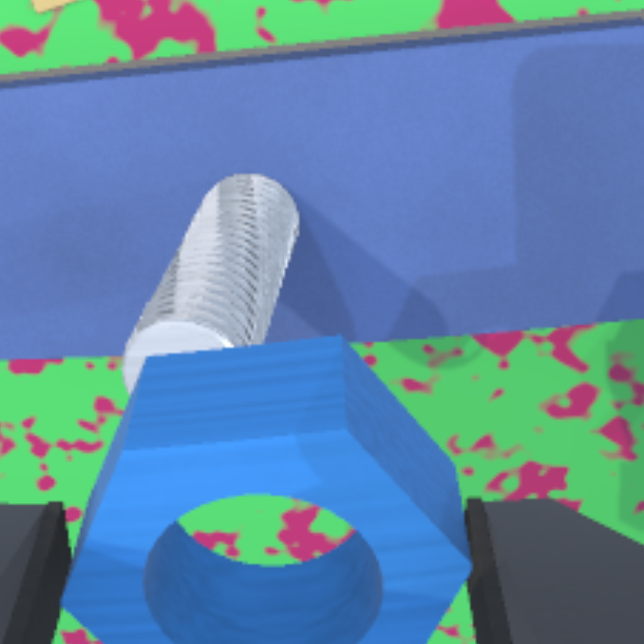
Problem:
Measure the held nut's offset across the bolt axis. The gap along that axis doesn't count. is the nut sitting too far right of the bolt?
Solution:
yes

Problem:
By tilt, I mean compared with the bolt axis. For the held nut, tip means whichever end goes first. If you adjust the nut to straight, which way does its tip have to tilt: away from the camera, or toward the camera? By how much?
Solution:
Toward the camera, 3 degrees

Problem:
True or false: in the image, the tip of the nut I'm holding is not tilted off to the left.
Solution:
False

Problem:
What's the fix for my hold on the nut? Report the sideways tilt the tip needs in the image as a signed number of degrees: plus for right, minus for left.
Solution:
6°

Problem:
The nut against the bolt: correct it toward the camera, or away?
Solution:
away
